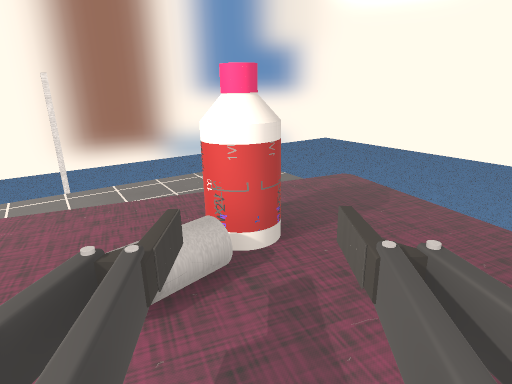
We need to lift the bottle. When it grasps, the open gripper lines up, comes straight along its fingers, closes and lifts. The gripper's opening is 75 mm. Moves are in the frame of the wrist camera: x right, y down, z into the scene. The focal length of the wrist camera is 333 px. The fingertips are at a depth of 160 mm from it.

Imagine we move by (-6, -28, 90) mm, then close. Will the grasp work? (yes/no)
no

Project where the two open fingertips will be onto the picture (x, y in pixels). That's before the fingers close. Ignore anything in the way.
(199, 177) and (299, 175)

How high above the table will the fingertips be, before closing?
56 mm
